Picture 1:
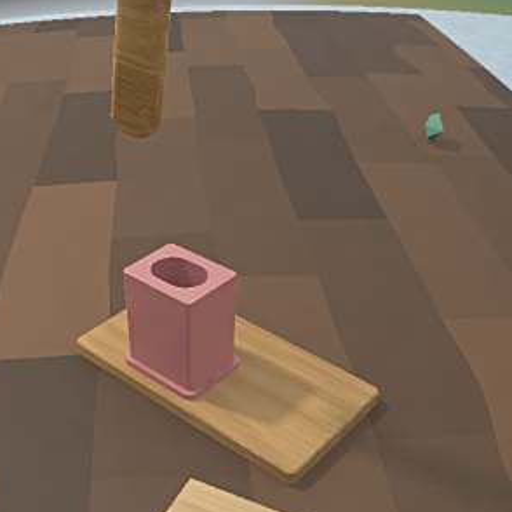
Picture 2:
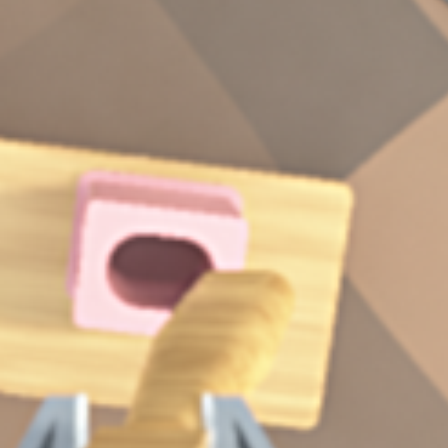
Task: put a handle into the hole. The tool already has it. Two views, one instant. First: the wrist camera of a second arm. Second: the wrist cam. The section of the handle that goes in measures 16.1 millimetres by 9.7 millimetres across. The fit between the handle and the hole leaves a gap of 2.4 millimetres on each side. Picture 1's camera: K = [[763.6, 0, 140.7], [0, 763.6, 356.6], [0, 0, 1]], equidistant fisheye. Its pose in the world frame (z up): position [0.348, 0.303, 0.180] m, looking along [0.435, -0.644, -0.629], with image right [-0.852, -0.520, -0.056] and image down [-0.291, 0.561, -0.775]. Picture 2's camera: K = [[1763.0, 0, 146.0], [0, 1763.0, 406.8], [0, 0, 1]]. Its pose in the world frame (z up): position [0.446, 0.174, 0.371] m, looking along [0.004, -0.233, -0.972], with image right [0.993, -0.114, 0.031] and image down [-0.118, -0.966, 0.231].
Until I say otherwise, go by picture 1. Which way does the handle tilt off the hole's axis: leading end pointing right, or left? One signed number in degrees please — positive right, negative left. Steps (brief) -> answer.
Leading end at (134, 131)
30 mm back along its center line: (141, 40)
If it were straight, that would be at (128, 36)
The difference has a component of 12.5 px right
At about 3.56 px/mm, that's 12.5 / 3.56 = 3.5 mm
Its tail end leans asin(3.5 / 30) = 7° that way, so its leading end points left
So: -7
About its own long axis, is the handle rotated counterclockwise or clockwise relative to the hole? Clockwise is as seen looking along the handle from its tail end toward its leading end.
Counterclockwise
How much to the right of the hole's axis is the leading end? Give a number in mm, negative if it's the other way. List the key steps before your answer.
Leading end at (134, 131), hole at (179, 272)
Gap along the axis ≈ 48.4 mm
Pushed straight in, it lands at (143, 266)
Its miss has a component of 35.3 px left
Scale that way ≈ 3.03 px/mm
Offset = 35.3 / 3.03 = 11.7 mm
So: -11.7
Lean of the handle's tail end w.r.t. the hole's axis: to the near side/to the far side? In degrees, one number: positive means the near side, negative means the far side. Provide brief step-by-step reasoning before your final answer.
If it were straight, the handle would be seen about 68° from end-on
It's seen about 61° from end-on
Its tail end leans 68 - 61 = 7° to the near side, so its leading end points to the far side
So: 7
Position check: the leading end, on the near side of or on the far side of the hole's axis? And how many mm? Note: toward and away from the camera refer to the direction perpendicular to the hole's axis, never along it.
Far side, 4.3 mm
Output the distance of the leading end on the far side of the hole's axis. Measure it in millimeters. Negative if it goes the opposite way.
4.3
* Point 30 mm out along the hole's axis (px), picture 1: (176, 190)
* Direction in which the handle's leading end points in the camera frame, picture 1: [-0.06, 0.69, 0.72]
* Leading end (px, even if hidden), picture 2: (246, 296)
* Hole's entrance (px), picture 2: (160, 272)
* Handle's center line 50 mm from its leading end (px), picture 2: (214, 348)
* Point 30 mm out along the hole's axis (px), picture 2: (167, 300)
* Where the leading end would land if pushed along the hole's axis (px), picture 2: (223, 252)
